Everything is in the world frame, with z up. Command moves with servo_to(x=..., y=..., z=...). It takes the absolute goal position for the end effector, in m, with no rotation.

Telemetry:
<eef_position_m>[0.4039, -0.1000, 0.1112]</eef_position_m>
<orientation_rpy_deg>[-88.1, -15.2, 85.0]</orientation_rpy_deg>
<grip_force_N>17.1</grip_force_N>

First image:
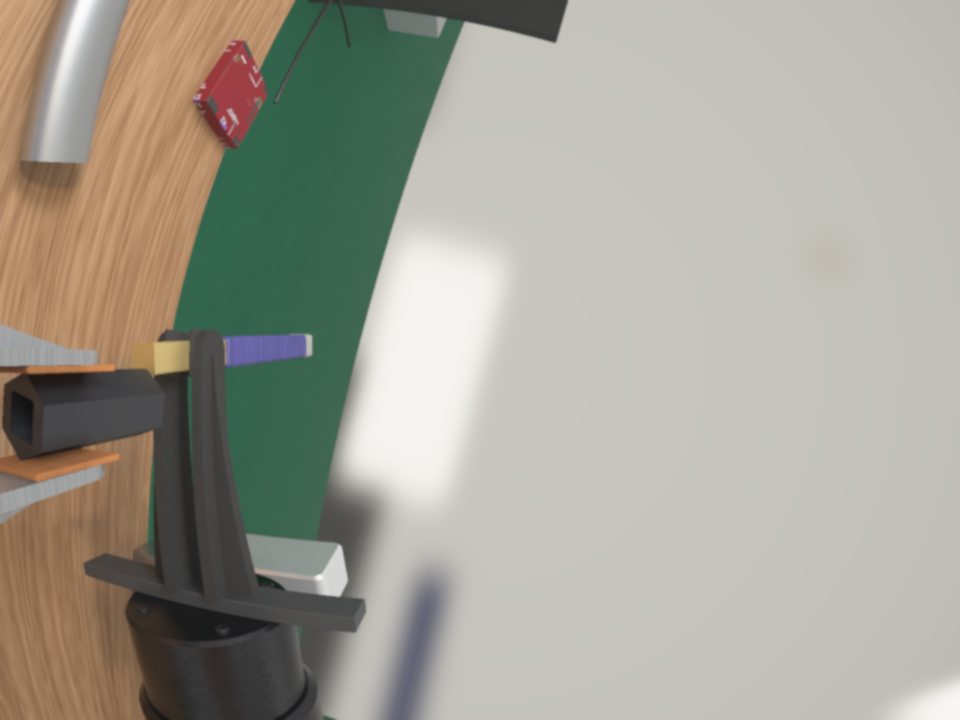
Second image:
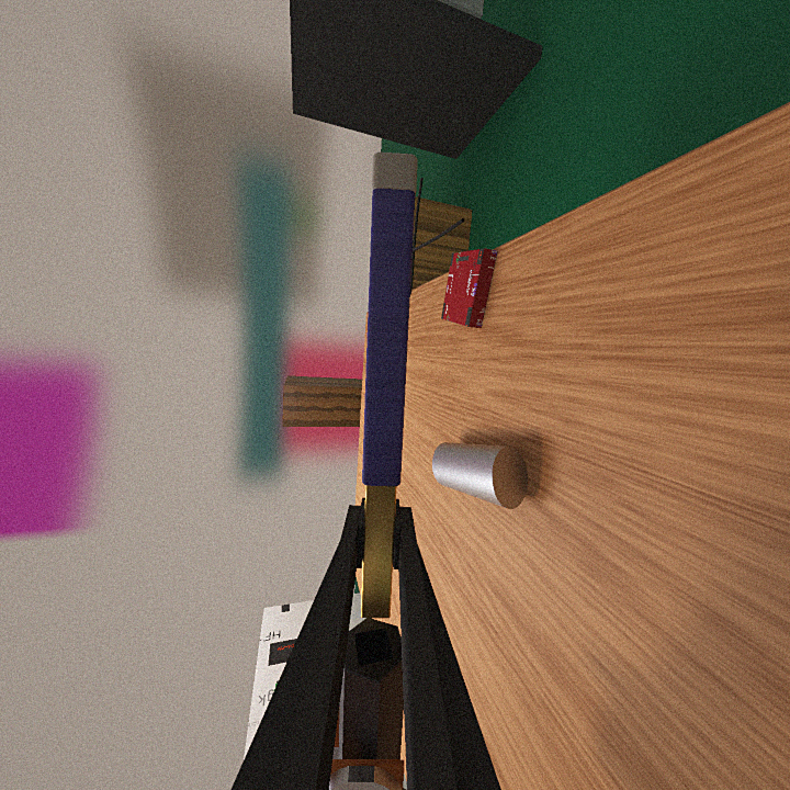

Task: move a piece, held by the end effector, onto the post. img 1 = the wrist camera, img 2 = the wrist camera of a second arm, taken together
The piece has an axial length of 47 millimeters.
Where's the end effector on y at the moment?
-0.1000 m

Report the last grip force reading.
17.1 N
